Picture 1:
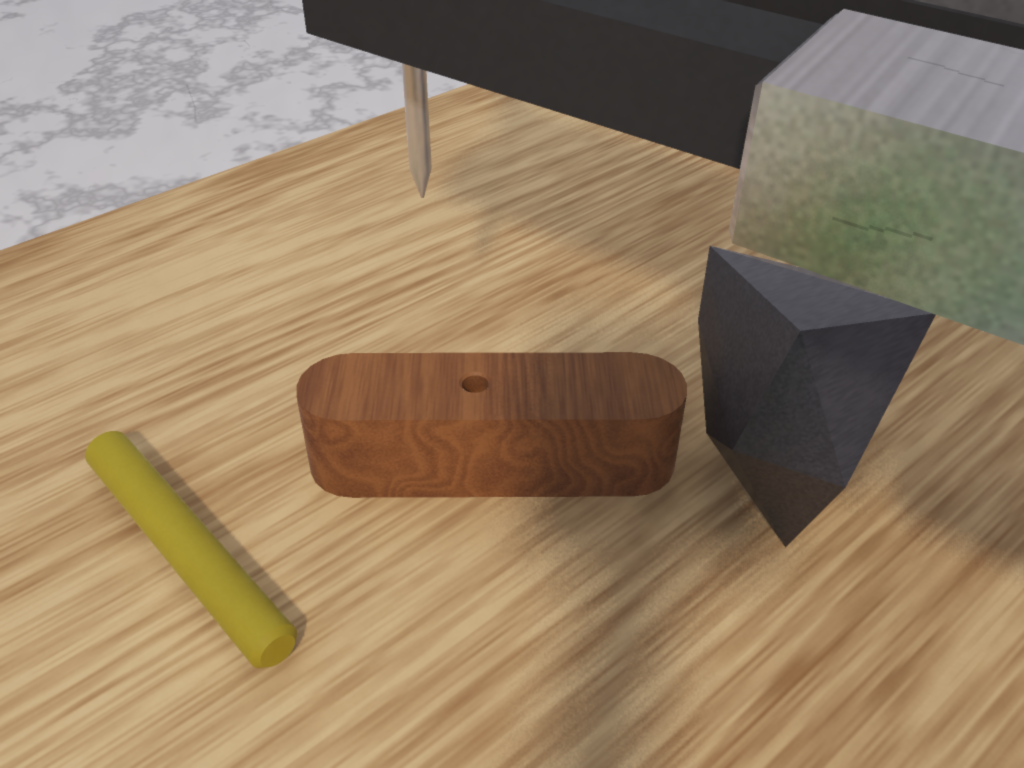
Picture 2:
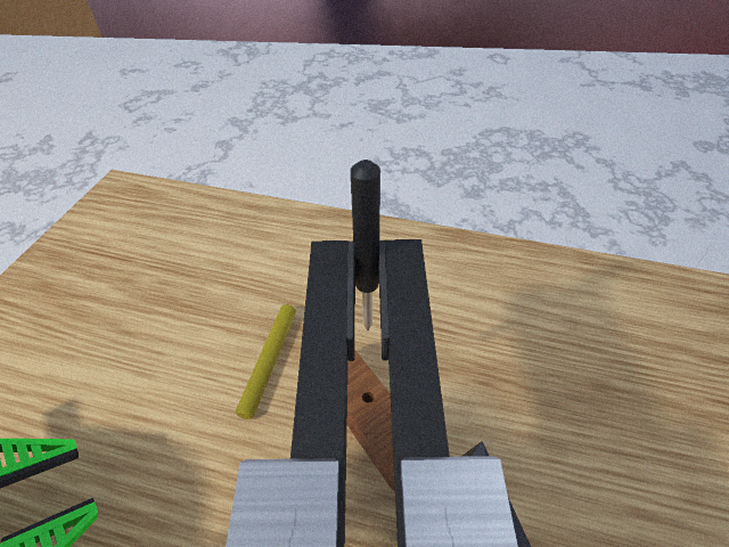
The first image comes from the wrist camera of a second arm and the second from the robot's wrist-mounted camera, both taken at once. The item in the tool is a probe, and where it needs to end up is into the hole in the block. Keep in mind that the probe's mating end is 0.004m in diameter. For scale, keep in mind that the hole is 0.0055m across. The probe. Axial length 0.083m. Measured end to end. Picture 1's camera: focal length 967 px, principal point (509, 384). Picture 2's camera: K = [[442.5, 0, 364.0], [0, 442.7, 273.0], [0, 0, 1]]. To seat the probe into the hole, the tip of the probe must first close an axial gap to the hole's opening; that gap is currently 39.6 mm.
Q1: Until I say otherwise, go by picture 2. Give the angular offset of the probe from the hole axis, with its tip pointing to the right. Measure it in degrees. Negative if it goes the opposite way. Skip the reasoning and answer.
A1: +1

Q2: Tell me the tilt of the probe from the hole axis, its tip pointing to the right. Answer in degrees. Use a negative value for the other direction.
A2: +1

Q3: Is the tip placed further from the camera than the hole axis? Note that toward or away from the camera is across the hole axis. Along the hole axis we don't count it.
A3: Yes

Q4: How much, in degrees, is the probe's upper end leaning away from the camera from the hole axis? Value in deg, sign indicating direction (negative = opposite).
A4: -1
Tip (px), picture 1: (422, 197)
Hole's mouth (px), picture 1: (475, 382)
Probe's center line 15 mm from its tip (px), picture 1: (417, 121)
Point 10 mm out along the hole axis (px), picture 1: (474, 344)
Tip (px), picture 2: (367, 330)
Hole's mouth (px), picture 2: (368, 396)
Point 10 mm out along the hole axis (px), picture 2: (368, 386)
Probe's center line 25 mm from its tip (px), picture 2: (367, 294)
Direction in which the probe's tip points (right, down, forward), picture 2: [0.01, 0.65, 0.76]
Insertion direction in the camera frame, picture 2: [0.00, 0.66, 0.75]
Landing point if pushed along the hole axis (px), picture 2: (367, 376)
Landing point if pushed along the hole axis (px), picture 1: (432, 363)
